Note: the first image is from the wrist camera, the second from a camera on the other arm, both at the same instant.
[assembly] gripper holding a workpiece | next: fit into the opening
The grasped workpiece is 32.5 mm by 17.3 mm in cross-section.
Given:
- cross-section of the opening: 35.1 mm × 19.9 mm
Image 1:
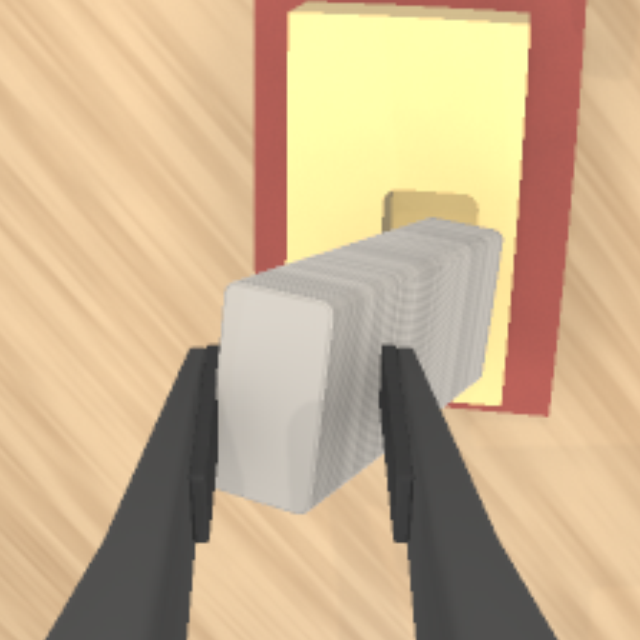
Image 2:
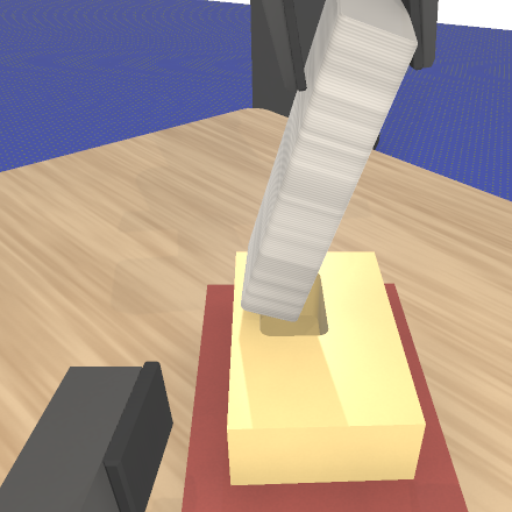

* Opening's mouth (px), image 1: (427, 271)
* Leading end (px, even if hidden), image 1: (454, 299)
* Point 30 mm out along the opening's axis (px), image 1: (412, 324)
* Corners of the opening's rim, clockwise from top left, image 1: (383, 188), (479, 195), (468, 351), (377, 343)
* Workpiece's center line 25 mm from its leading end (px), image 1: (411, 322)
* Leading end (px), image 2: (271, 281)
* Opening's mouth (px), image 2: (292, 301)
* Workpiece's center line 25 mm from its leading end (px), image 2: (295, 216)
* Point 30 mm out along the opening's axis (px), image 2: (294, 212)
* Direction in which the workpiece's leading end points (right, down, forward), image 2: [-0.32, 0.66, 0.68]
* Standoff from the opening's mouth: 5 mm
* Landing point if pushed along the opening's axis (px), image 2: (271, 294)
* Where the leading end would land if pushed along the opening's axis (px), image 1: (455, 291)

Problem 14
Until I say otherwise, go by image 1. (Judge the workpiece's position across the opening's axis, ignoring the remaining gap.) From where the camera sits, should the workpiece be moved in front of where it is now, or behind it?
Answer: in front

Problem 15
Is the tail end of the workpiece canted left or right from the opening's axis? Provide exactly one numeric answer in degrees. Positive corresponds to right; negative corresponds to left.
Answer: -17

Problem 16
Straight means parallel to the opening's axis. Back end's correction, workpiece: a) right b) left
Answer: a

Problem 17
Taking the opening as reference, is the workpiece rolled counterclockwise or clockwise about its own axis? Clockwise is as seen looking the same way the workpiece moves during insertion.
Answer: Clockwise

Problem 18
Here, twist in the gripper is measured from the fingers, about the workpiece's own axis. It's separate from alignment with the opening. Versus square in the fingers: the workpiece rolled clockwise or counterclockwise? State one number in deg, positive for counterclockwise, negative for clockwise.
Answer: -7

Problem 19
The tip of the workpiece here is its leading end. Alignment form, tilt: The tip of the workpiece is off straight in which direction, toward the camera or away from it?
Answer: The tip is off straight by 6° away from the camera.

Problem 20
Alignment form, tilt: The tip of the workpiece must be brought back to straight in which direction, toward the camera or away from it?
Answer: The tip must be brought back 6° toward the camera.

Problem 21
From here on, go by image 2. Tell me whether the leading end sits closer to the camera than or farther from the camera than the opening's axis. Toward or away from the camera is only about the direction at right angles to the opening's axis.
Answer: Farther

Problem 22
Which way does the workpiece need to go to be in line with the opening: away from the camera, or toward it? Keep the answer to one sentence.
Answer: It needs to go toward the camera.
